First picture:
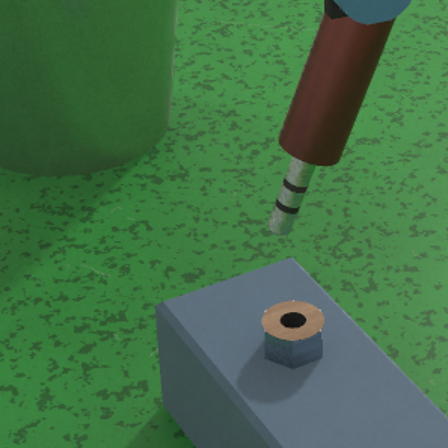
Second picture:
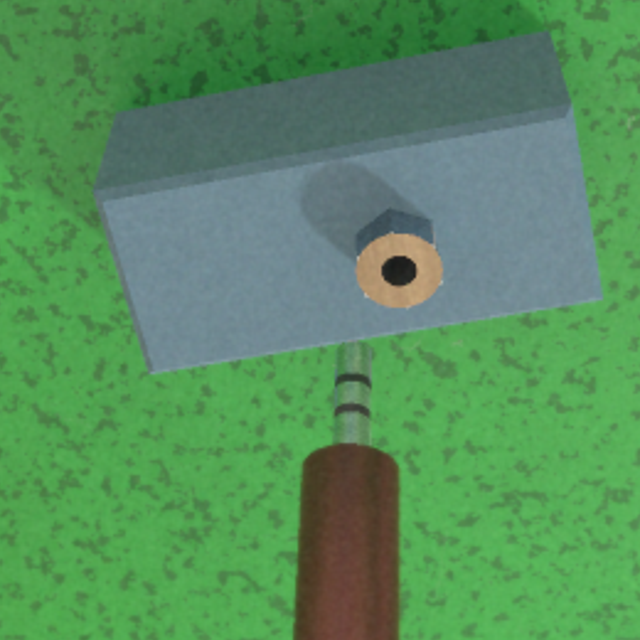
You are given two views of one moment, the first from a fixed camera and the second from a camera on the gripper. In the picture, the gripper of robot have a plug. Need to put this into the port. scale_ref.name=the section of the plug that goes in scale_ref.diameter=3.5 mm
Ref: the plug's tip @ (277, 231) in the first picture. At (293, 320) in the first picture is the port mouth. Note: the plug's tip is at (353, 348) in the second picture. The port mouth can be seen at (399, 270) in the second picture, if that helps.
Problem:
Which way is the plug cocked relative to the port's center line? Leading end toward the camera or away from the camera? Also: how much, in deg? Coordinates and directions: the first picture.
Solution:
toward, 4 deg
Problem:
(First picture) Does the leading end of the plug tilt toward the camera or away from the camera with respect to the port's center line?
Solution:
toward
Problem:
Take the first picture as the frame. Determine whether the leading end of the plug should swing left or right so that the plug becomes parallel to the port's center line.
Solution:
right
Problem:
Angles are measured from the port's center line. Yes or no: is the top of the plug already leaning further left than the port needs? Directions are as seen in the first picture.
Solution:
no
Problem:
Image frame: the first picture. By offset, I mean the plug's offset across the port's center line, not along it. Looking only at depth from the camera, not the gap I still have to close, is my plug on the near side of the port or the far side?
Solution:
It's on the near side.
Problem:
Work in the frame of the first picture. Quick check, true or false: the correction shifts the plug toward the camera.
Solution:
False
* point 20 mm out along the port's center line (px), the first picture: (291, 213)
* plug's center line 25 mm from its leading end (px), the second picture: (347, 579)
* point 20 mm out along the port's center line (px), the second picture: (405, 373)
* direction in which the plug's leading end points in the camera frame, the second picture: [0.07, -0.71, 0.70]
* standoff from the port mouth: 21 mm
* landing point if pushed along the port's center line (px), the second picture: (352, 241)
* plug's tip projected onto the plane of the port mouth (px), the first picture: (280, 345)
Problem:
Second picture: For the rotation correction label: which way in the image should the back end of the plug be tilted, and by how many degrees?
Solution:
Right, 2°
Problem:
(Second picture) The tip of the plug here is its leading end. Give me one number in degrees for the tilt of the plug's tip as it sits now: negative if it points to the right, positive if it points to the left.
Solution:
-2°
